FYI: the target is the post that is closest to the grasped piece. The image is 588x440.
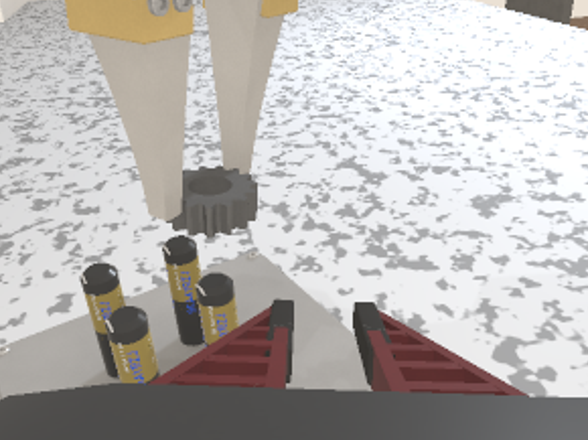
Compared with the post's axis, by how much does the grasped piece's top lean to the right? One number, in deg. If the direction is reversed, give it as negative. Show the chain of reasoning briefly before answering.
Leading end at (211, 213)
10 mm back along its center line: (210, 185)
If it were straight, that would be at (207, 185)
The difference has a component of 2.6 px to the right
At about 3.22 px/mm, that's 2.6 / 3.22 = 0.8 mm
Its top leans asin(0.8 / 10) = 5° that way, so its leading end points to the left
So: 5
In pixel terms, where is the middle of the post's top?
(213, 280)
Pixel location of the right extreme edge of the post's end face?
(226, 277)
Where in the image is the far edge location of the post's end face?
(212, 272)
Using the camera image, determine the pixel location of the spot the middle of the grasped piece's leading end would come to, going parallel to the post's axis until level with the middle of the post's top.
(221, 282)
